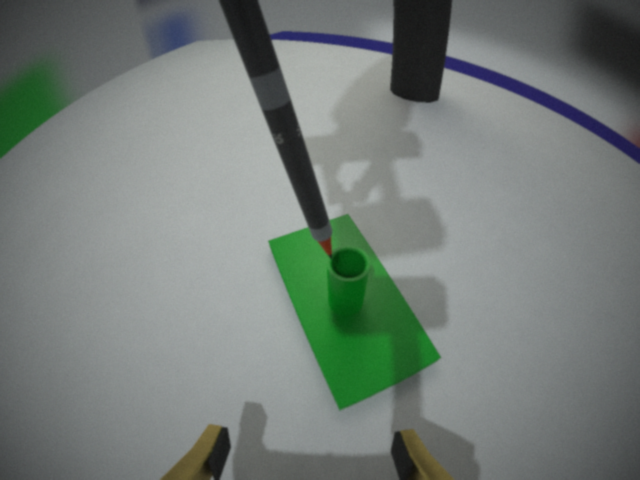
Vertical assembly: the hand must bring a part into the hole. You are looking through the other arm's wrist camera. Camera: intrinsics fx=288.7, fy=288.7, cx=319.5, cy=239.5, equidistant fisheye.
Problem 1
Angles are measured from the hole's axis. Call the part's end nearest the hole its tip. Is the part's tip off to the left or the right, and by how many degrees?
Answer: The right, 11°
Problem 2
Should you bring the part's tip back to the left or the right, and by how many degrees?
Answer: The left, 11°
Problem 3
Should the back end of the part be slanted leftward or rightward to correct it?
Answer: It should be slanted rightward.
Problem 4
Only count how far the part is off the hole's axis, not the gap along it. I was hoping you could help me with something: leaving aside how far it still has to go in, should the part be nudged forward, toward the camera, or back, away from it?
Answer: back
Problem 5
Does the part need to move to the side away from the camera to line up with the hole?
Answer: Yes
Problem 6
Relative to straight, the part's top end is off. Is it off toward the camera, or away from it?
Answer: toward
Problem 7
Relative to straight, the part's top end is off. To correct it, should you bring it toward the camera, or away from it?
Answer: away
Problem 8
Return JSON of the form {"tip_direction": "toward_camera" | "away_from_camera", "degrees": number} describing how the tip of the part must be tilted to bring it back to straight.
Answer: {"tip_direction": "toward_camera", "degrees": 2}
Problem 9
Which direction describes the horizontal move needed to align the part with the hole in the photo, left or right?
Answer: Right
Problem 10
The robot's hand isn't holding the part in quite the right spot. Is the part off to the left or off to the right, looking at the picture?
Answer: It's off to the left.
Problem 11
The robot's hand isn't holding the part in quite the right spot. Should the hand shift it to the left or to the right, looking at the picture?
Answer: It should shift it to the right.
